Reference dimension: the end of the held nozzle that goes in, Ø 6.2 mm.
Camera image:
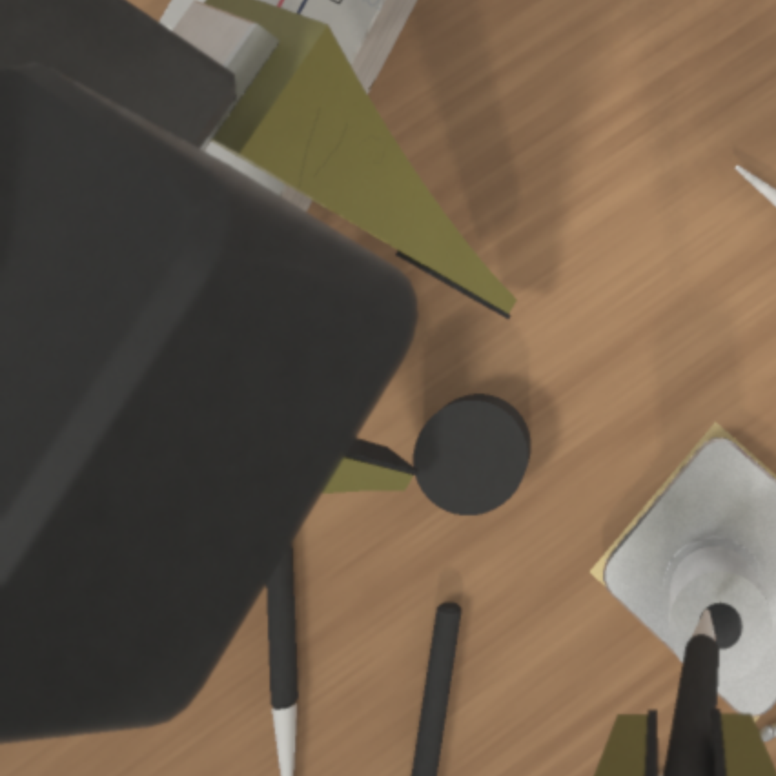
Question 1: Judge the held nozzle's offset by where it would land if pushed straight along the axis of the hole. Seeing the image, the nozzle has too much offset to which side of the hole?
The left

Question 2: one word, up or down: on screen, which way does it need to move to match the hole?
down

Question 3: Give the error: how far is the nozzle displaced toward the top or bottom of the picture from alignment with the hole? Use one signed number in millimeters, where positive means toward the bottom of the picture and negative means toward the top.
-4.5 mm

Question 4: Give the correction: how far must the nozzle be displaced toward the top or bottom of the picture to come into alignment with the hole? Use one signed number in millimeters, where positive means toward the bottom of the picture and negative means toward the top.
+4.5 mm

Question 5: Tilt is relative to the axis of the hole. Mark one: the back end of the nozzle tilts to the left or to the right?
left
